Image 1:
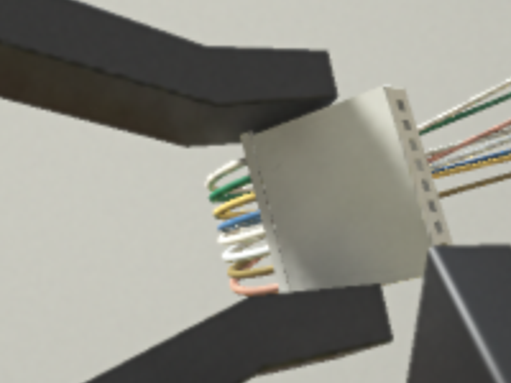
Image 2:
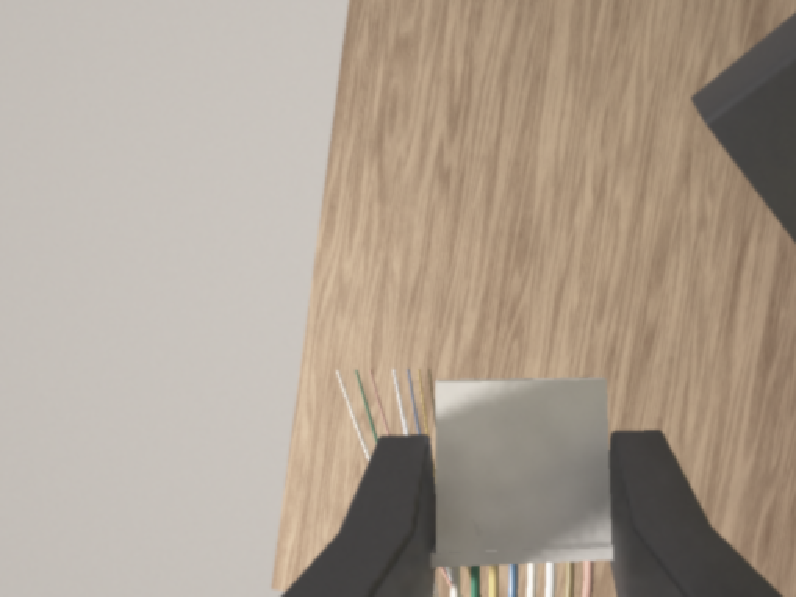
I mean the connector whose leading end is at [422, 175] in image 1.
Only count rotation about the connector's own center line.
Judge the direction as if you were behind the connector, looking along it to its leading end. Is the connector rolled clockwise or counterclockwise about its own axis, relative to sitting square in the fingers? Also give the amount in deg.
Clockwise, 7°

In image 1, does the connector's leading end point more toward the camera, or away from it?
Toward

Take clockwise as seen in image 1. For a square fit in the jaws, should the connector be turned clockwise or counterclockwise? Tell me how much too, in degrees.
Clockwise, 7°
